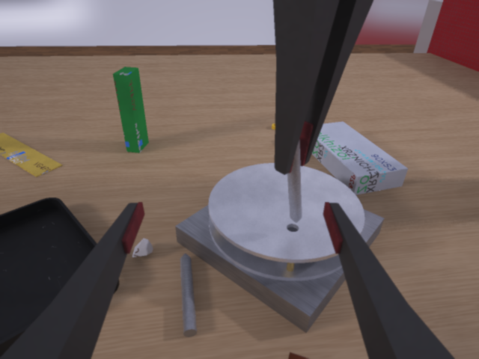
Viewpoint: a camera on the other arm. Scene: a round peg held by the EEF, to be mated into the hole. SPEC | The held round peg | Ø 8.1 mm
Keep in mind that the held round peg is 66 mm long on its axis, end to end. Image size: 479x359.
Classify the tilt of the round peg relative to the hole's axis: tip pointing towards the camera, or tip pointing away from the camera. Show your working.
Tip at (296, 221)
30 mm back along its center line: (294, 187)
If it were straight, that would be at (301, 184)
The difference has a component of 3.3 px towards the camera
At about 0.89 px/mm, that's 3.3 / 0.89 = 3.7 mm
Its upper end leans asin(3.7 / 30) = 7° that way, so its tip points away from the camera
Final answer: Away

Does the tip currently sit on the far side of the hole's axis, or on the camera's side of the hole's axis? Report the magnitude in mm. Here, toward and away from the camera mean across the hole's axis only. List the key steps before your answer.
Tip at (296, 221), hole at (292, 227)
Gap along the axis ≈ 10.4 mm
Pushed straight in, it lands at (294, 232)
Its miss has a component of 4.6 px towards the camera
Scale that way ≈ 0.94 px/mm
Offset = 4.6 / 0.94 = 4.9 mm
Final answer: 4.9 mm to the camera's side

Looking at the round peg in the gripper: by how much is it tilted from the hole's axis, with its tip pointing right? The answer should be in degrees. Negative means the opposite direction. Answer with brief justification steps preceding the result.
Tip at (296, 221)
30 mm back along its center line: (294, 187)
If it were straight, that would be at (301, 184)
The difference has a component of 6.6 px left
At about 1.62 px/mm, that's 6.6 / 1.62 = 4.1 mm
Its upper end leans asin(4.1 / 30) = 8° that way, so its tip points right
Final answer: 8
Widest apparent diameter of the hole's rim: 12 px
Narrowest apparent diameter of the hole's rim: 8 px
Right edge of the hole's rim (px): (298, 228)
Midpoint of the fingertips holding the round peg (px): (291, 167)
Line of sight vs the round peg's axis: 44 deg
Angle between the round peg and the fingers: 16 deg
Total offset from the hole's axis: 5.1 mm
